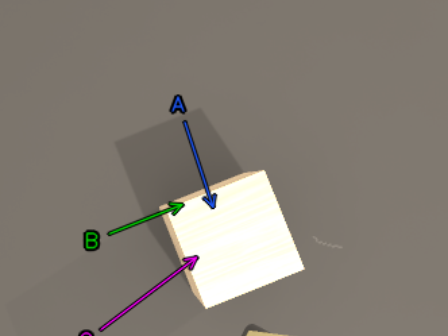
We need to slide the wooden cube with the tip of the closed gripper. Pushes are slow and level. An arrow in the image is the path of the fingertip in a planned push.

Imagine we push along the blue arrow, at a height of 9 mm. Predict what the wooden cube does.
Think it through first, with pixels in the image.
The push goes from (184, 121) to (212, 206).
In the image, it goes mostly down.
The center of mass is at (226, 235).
The push's line passes through the center of mass.
Pushing down, through the center of mass, slides it with almost no turn.
Answer: It slides along with almost no turn.
